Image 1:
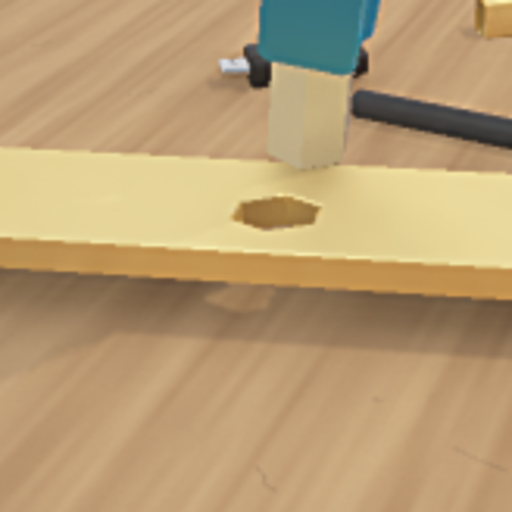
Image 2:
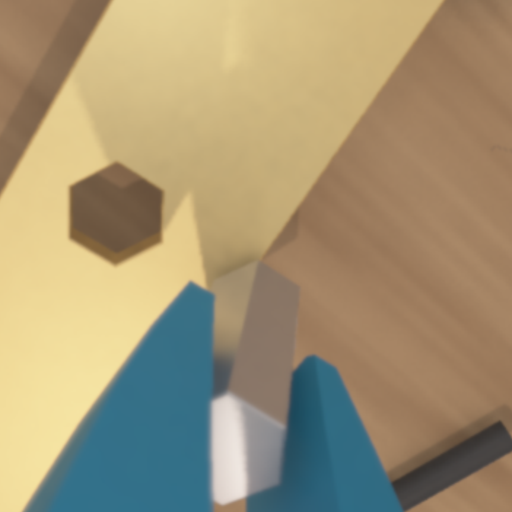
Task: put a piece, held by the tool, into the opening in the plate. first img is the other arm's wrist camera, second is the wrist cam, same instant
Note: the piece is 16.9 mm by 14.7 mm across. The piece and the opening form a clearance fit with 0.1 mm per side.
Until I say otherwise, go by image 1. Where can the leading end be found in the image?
(307,149)
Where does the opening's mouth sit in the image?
(276,211)
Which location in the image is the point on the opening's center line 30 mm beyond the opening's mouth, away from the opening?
(271,52)
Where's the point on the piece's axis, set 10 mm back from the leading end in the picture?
(310,104)
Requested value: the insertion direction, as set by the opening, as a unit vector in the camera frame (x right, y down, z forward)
[0.01, 0.89, 0.46]
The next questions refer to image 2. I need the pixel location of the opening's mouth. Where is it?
(116,215)
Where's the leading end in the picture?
(255,305)
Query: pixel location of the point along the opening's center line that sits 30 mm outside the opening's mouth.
(109,280)
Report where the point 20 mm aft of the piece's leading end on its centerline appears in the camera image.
(245,356)
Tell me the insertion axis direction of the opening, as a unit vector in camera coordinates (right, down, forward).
[-0.09, -0.45, 0.89]
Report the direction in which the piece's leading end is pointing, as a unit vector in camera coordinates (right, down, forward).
[0.11, -0.46, 0.88]
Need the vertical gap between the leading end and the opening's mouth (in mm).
1.6
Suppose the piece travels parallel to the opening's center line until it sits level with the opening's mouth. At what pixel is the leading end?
(254,302)
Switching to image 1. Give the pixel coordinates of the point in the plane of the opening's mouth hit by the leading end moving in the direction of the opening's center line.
(307,156)
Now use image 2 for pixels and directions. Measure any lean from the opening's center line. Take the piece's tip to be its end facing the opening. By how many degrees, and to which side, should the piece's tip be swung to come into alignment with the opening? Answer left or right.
11 degrees, left
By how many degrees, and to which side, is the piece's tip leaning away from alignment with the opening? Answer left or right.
11 degrees, right
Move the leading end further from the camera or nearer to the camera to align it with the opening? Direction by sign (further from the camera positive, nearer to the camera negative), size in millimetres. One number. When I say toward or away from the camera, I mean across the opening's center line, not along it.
-18.1
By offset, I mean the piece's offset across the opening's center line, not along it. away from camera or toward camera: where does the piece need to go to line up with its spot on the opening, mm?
toward camera, 18.1 mm
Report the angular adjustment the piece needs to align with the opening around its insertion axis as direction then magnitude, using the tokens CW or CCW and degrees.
CW 2
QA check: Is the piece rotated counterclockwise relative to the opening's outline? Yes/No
Yes
